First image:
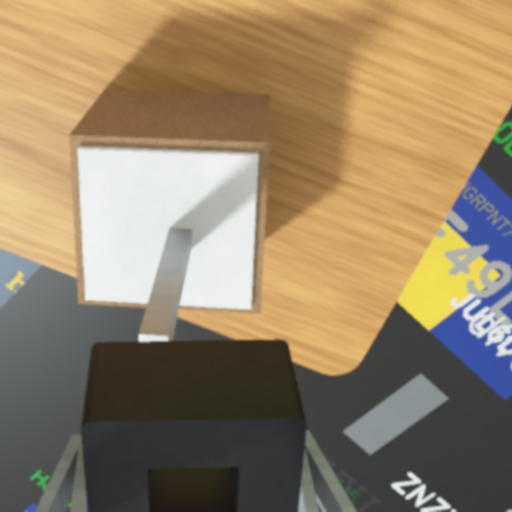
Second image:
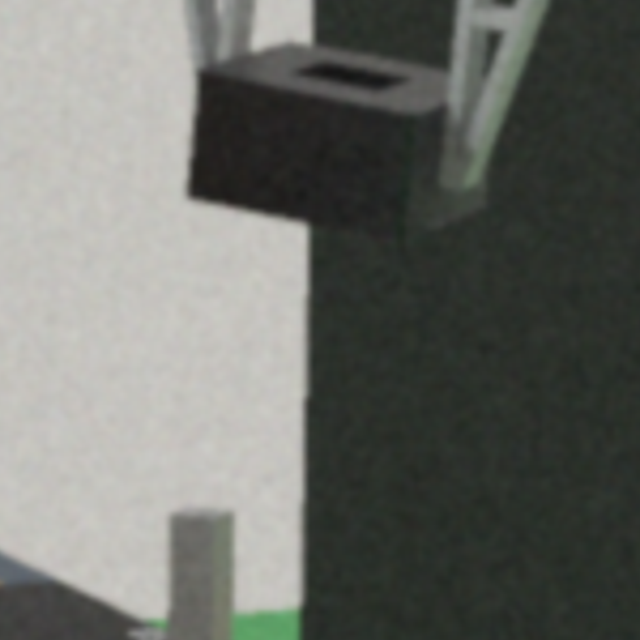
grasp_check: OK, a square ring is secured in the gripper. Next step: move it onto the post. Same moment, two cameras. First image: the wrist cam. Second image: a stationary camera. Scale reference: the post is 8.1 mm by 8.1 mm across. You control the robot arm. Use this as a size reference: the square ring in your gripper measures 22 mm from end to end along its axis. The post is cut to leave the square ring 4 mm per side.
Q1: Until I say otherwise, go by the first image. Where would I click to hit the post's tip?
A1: (153, 347)
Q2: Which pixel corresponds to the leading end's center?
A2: (189, 414)
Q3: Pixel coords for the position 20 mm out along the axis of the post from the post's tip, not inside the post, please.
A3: (142, 392)
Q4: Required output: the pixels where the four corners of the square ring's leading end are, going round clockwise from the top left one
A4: (90, 341), (289, 338), (277, 479), (100, 483)
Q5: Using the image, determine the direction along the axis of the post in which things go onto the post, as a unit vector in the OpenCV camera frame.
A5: [0.10, -0.39, 0.91]
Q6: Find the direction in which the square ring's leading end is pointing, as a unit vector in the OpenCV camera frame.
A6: [-0.02, -0.48, 0.88]
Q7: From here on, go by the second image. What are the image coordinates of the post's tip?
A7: (202, 512)
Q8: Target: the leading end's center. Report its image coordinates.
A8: (337, 202)
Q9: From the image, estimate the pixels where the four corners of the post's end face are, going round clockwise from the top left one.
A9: (168, 513), (190, 506), (235, 510), (214, 517)
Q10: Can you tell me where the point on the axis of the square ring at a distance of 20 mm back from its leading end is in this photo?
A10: (349, 85)
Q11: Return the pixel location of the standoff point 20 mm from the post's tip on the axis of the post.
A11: (204, 392)
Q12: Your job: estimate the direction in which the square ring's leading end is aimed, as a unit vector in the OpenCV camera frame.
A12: [-0.15, 0.95, 0.28]
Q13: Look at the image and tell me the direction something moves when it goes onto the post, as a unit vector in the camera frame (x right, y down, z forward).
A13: [-0.05, 0.99, 0.16]
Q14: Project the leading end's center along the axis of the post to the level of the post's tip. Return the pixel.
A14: (330, 502)
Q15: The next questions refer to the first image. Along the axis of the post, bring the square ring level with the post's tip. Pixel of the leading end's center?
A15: (208, 292)
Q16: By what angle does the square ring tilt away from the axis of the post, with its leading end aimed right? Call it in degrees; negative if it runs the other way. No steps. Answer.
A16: -8
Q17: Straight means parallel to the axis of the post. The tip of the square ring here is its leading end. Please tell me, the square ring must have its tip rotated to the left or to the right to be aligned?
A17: To the right.
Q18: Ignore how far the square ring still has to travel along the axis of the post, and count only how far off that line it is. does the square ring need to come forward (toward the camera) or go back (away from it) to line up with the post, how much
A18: back, 21 mm
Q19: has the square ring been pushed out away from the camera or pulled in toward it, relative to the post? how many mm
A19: pulled in toward the camera, 21 mm
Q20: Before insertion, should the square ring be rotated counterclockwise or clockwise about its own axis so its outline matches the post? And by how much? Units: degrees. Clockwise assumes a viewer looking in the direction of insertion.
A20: 0°
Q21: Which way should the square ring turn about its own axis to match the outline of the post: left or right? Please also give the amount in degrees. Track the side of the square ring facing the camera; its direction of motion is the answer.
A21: 0°
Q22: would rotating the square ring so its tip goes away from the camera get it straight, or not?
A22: yes
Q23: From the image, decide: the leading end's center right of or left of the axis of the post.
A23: Right
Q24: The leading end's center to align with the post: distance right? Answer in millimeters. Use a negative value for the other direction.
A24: -12
